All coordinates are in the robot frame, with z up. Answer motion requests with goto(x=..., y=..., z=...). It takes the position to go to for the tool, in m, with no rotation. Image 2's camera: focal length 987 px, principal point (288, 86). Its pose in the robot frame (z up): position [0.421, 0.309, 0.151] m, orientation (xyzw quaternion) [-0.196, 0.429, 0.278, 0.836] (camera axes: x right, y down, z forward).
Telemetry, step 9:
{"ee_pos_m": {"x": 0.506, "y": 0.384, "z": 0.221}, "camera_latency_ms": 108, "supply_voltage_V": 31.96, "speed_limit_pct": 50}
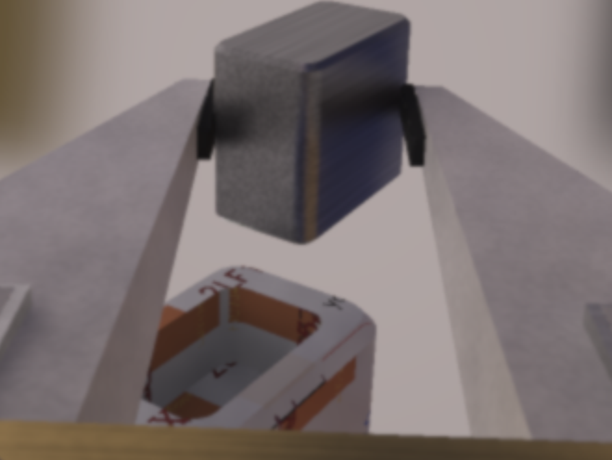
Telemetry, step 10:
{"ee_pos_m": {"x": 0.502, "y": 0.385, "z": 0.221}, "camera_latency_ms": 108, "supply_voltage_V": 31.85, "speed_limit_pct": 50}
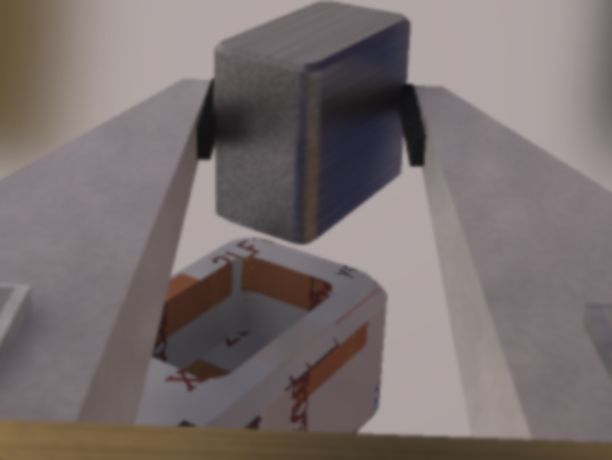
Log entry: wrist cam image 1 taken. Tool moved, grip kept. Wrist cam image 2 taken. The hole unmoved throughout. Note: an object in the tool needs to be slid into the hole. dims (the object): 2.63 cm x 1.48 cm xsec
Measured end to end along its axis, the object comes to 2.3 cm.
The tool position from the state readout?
{"x": 0.502, "y": 0.385, "z": 0.221}
